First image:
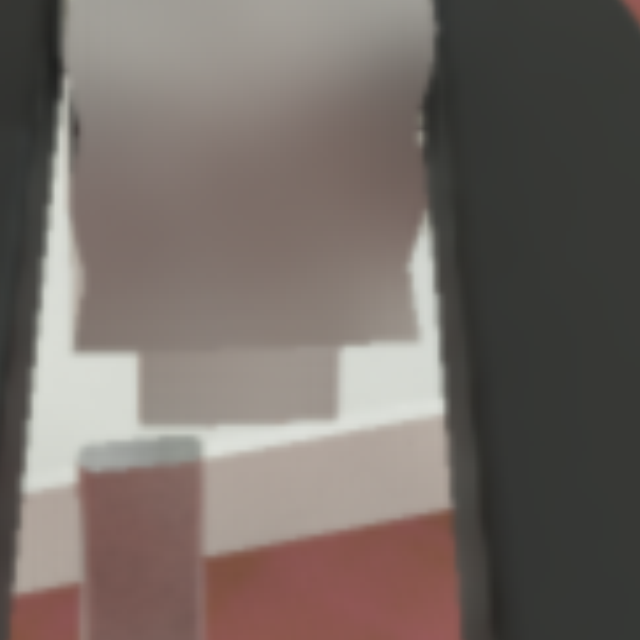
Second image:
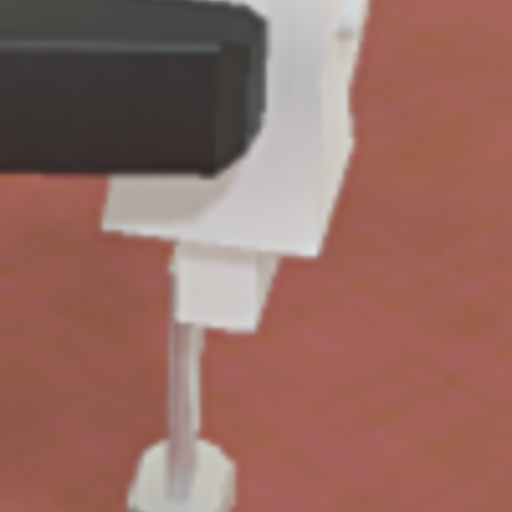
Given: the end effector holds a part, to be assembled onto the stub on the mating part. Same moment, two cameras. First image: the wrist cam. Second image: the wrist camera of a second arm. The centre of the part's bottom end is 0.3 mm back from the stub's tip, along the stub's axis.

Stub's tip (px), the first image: [140, 452]
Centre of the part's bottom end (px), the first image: [236, 390]
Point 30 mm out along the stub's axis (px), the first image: [134, 24]
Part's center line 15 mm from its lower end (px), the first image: [238, 190]
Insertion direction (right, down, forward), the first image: [-0.02, 0.83, 0.56]
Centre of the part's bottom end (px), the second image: [227, 292]
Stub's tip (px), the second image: [187, 254]
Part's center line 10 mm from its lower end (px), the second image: [231, 190]
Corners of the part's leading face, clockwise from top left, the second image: [202, 252], [278, 262], [253, 334], [173, 323]
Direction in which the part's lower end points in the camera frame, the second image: [-0.01, 0.84, 0.54]
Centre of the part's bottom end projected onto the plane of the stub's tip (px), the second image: [227, 295]
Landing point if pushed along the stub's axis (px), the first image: [236, 394]

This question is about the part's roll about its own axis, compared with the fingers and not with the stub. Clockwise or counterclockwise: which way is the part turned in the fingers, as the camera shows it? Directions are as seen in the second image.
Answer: counterclockwise

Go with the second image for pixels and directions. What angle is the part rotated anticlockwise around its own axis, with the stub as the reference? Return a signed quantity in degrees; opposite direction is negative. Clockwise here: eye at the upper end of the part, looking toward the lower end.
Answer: -5

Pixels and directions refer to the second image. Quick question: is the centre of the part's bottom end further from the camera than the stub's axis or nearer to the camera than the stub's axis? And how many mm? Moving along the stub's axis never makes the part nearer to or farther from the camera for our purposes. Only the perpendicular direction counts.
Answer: 6.6 mm nearer

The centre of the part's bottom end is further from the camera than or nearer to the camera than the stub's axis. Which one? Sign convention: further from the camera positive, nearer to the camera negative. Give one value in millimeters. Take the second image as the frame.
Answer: -6.6

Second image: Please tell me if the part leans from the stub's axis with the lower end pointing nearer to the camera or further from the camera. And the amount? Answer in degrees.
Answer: 0°
